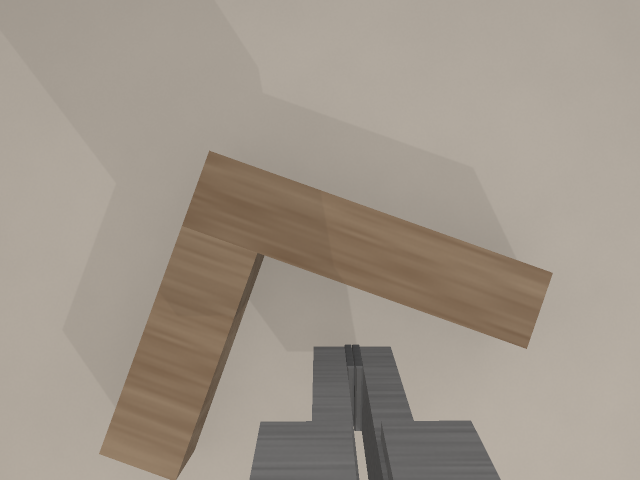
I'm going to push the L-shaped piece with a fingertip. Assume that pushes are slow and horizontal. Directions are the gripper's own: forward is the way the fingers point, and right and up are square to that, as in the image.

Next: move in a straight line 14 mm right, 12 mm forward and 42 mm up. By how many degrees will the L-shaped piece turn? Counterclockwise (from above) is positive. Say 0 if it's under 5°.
23

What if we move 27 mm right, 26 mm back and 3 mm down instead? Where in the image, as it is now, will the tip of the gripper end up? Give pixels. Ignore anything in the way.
(459, 433)
